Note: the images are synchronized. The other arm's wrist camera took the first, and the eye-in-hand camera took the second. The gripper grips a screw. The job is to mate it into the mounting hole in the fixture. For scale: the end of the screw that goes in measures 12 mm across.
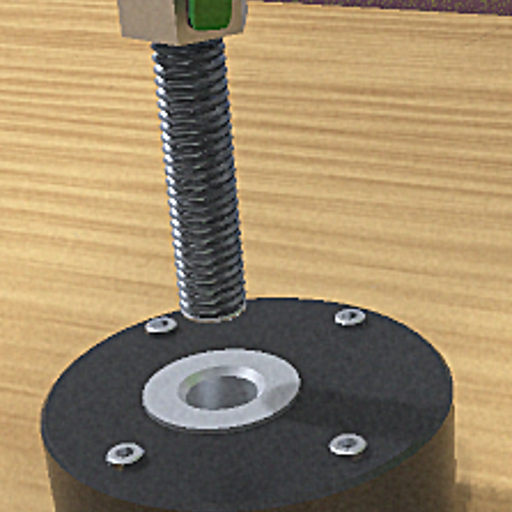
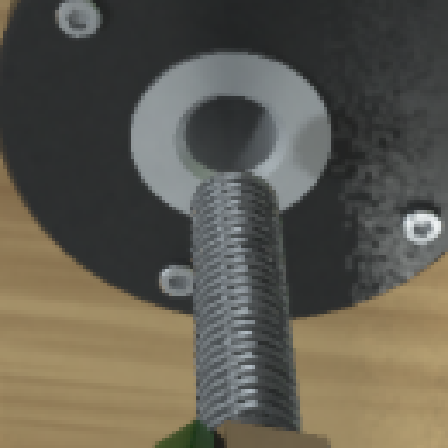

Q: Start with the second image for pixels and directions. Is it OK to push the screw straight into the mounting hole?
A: Yes. It's lined up and straight, so slide it straight in.
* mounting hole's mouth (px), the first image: (221, 387)
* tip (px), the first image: (213, 307)
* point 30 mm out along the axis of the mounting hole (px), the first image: (204, 234)
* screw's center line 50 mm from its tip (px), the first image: (186, 28)
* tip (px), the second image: (234, 204)
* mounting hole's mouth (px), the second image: (231, 140)
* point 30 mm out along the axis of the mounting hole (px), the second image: (234, 269)
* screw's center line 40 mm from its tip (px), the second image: (248, 418)
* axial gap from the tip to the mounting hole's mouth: 16.0 mm
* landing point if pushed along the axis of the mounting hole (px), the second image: (232, 140)
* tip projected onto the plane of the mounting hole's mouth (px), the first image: (222, 387)
